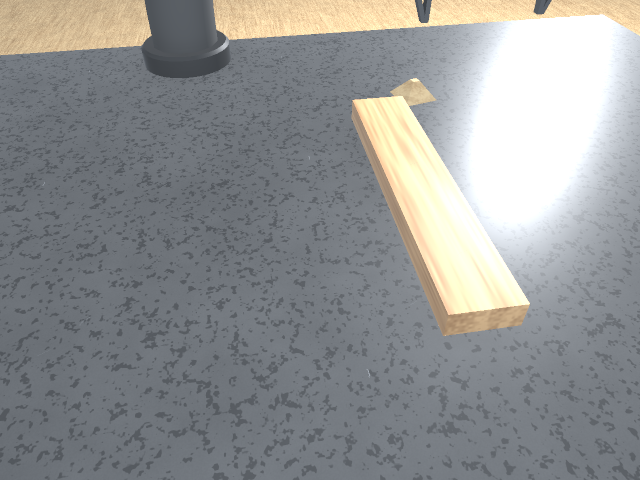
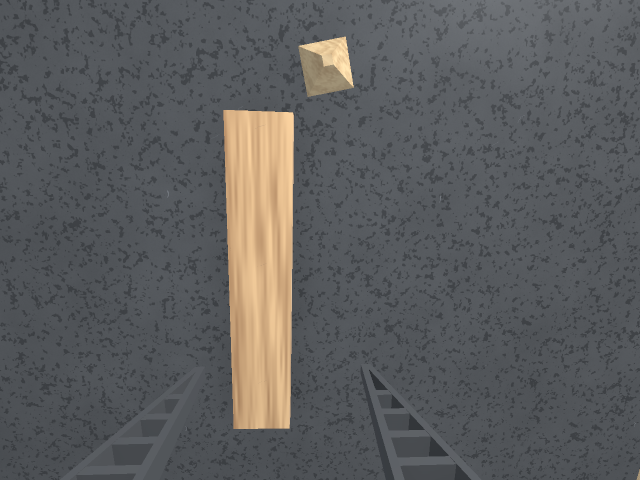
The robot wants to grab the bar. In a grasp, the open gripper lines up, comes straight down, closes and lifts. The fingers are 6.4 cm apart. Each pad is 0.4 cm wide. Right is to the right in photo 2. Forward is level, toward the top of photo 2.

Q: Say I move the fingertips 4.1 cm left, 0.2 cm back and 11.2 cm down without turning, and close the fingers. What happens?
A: A finger hits the bar on the way in.
